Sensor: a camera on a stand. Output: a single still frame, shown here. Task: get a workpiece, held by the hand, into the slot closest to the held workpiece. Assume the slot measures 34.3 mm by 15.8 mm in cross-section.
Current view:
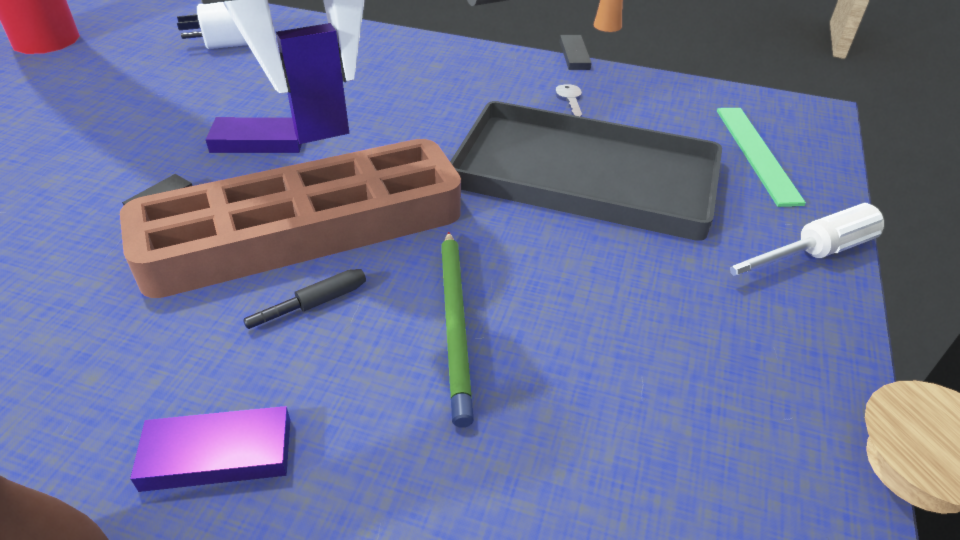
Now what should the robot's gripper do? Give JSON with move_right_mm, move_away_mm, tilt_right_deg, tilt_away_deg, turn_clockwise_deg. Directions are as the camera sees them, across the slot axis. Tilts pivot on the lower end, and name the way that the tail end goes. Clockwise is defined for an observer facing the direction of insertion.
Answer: {"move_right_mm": 0.8, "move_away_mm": 0.7, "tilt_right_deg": 0, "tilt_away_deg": -1, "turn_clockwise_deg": 1}
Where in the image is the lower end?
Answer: (322, 134)
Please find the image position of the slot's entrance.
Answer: (329, 171)
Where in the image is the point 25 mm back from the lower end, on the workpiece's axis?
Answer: (316, 95)
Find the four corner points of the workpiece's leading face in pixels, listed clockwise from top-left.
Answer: (295, 135), (344, 125), (349, 133), (299, 144)
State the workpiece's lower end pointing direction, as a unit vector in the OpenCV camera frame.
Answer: [-0.02, 0.73, 0.68]
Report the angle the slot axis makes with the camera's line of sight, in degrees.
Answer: 55
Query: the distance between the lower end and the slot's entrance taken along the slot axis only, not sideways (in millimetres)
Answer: 27.0
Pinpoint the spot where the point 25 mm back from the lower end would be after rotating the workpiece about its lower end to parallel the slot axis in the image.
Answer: (316, 95)
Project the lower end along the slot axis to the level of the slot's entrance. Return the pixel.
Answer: (328, 172)
